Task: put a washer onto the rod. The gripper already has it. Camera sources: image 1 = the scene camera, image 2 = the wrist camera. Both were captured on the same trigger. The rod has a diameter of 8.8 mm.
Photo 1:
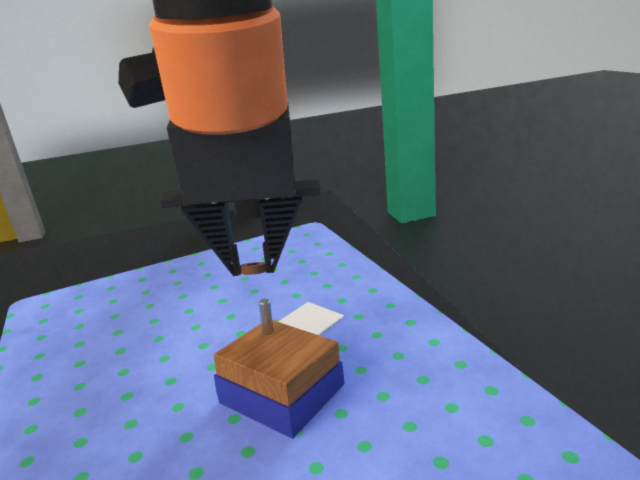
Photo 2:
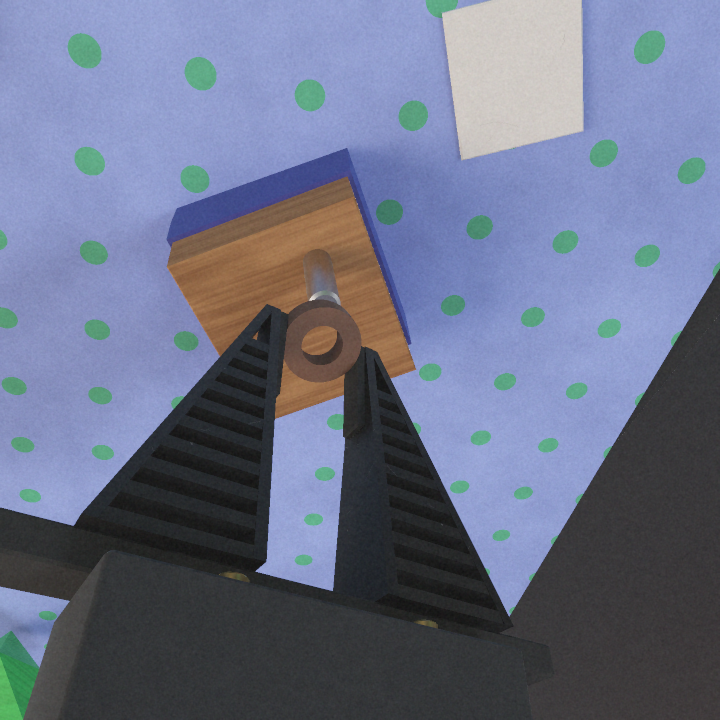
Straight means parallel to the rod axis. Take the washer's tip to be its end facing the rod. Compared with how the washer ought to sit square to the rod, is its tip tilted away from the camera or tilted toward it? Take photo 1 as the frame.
Toward it
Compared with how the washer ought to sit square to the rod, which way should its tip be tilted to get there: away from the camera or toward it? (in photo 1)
Away from the camera
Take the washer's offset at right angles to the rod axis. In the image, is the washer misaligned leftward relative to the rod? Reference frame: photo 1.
Yes
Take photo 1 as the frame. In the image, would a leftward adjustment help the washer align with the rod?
No
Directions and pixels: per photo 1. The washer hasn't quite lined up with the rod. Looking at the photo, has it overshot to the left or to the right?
It has overshot to the left.
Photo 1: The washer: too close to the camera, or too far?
Too far
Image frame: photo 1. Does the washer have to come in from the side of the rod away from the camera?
Yes
